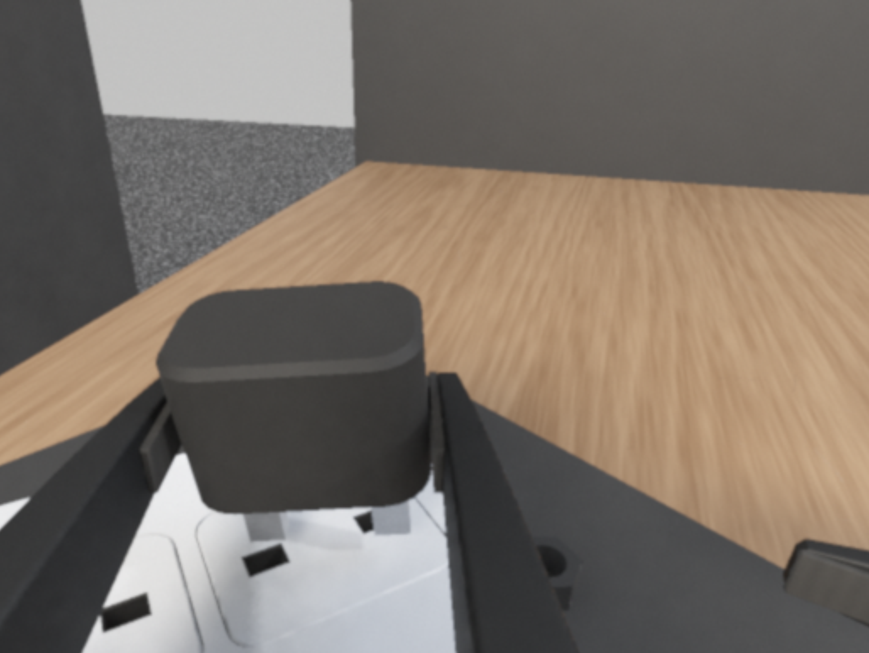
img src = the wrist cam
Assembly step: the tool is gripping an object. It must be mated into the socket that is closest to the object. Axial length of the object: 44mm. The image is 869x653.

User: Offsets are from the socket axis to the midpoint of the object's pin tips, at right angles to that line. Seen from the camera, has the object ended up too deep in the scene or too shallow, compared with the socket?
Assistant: Too shallow
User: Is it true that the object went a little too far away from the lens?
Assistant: No
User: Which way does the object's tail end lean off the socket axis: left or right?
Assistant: Left
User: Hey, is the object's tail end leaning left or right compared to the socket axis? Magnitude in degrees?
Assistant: 4.8° left
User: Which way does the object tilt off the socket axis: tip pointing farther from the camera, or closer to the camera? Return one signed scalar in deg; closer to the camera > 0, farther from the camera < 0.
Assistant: -5.1
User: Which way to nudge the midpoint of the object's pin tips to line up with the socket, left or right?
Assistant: Left
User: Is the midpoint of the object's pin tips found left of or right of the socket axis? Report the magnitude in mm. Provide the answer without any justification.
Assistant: 2 mm right
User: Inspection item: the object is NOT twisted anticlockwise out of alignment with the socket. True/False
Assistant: True
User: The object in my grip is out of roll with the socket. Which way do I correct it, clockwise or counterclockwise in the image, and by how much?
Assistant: Counterclockwise, by 27.9°.
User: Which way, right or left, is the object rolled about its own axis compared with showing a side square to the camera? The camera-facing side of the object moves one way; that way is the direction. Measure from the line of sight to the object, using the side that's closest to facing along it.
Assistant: Left
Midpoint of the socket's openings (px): x=322, y=538
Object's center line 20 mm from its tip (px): x=316, y=447
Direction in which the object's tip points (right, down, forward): [0.07, 0.85, 0.52]
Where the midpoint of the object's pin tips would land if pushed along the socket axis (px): x=333, y=554
